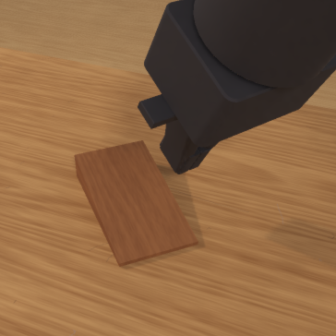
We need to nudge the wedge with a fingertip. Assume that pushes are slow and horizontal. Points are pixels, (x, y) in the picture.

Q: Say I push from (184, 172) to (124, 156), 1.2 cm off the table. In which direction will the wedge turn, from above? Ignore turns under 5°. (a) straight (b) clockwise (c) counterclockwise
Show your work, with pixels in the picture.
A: In the picture, it goes mostly left.
The center of mass is at (126, 189). Projected to the push's height, it's at (126, 184).
The push's line passes above the center of mass.
Pushing left, above the center of mass, turns it counterclockwise.
Answer: c
